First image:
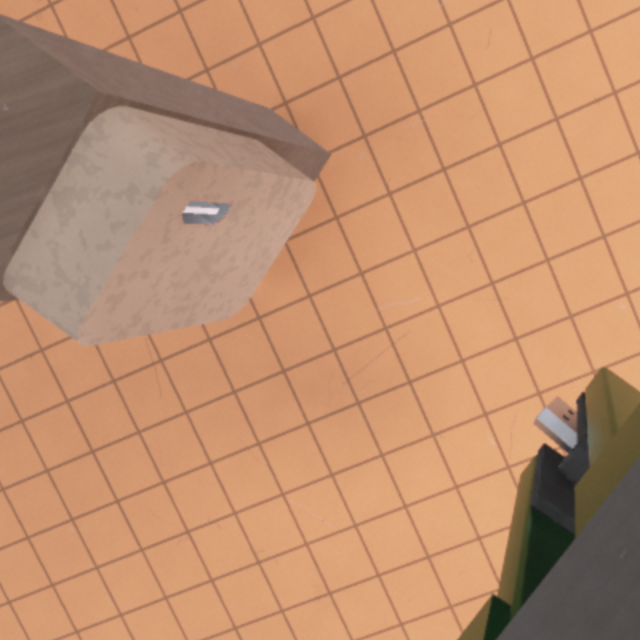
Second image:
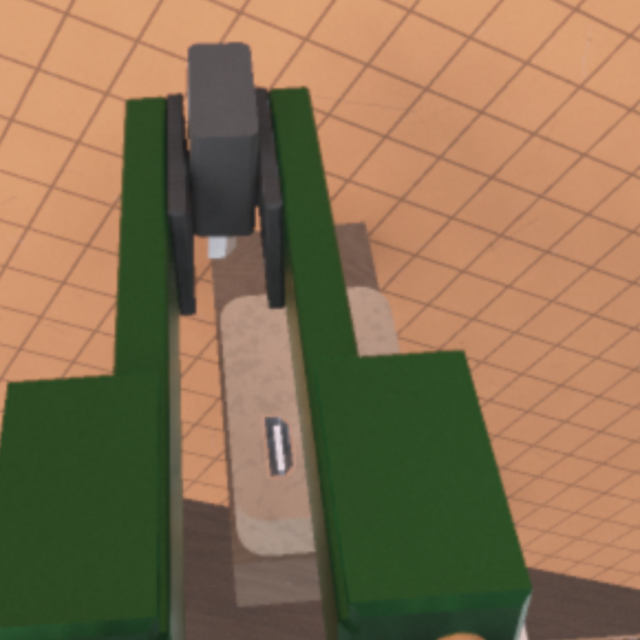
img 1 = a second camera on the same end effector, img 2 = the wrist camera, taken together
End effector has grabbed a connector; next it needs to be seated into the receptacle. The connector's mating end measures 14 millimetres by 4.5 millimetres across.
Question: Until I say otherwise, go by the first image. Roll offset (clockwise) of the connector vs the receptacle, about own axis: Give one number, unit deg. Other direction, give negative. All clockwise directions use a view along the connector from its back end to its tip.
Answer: 1
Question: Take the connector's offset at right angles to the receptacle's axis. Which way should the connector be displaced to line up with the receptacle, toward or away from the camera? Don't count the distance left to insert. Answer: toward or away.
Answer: away
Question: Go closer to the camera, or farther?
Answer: Farther.
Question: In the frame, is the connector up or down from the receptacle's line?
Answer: It's up from the line in the frame.
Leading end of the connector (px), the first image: (544, 409)
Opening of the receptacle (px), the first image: (205, 213)
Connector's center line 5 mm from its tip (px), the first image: (564, 426)
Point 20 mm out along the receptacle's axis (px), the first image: (288, 274)
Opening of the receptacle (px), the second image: (279, 445)
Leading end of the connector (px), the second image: (220, 224)
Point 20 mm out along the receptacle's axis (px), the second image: (278, 394)
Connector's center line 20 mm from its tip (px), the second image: (221, 142)
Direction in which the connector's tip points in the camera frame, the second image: [-0.02, 0.63, 0.78]
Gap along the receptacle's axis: 76 mm
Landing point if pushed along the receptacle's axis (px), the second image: (237, 458)
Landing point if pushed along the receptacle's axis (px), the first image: (223, 172)
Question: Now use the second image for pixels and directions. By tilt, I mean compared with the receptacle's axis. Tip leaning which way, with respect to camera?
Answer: Away from the camera.
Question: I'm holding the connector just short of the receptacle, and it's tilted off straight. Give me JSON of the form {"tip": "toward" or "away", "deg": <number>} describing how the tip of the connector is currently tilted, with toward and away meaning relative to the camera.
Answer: {"tip": "away", "deg": 4}
